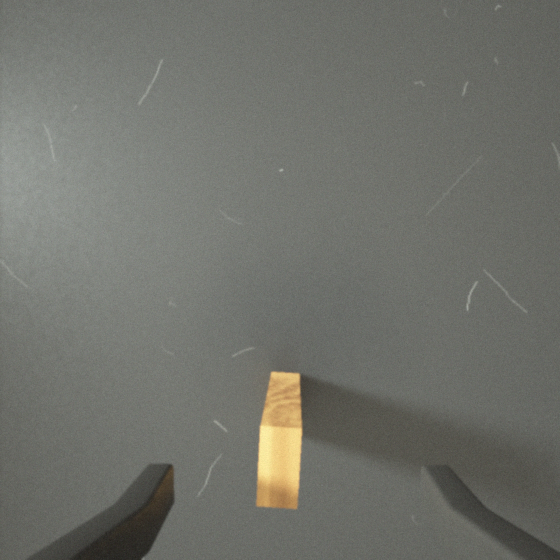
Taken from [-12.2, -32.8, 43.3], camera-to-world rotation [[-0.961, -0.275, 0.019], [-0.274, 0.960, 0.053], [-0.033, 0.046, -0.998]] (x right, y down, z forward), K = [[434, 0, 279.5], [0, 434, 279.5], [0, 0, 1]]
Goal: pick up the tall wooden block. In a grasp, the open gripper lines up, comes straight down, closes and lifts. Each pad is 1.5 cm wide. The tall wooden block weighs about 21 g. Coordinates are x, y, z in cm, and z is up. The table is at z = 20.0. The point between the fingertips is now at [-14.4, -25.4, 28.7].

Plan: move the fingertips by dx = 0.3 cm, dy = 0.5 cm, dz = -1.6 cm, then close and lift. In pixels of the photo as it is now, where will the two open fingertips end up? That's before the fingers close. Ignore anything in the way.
[175, 473] and [397, 474]

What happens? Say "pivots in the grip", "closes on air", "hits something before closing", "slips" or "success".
success

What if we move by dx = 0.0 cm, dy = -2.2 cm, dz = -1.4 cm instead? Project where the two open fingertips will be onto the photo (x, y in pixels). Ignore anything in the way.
[199, 411] and [427, 411]

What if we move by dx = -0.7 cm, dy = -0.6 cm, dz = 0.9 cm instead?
[190, 487] and [454, 488]

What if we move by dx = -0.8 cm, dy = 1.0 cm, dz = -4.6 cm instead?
[213, 459] and [402, 459]

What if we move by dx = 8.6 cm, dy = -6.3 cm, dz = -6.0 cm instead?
[72, 248] and [248, 246]
